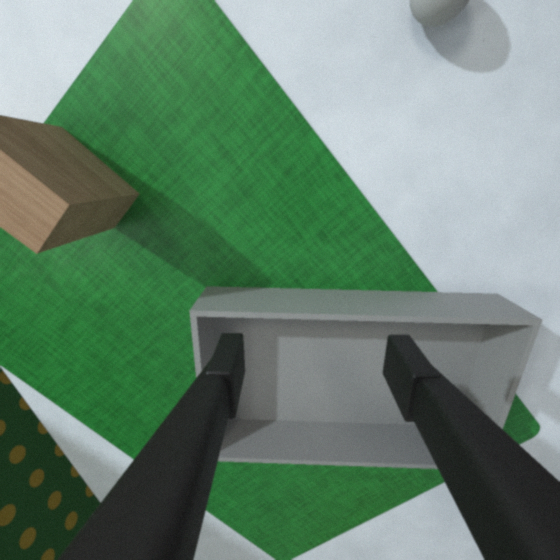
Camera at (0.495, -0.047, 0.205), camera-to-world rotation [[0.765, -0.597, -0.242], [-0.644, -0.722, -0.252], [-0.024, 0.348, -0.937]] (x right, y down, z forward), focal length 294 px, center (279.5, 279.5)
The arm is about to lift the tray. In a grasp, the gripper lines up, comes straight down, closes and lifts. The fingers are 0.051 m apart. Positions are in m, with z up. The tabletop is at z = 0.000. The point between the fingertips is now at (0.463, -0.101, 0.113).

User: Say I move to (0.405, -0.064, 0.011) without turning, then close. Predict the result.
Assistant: The fingers miss it, and close on air.

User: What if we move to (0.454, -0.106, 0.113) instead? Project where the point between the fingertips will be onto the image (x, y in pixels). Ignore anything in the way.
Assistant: (303, 374)

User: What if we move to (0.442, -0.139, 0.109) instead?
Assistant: (328, 432)

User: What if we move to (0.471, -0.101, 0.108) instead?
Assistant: (331, 333)

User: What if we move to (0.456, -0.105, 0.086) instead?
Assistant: (302, 331)
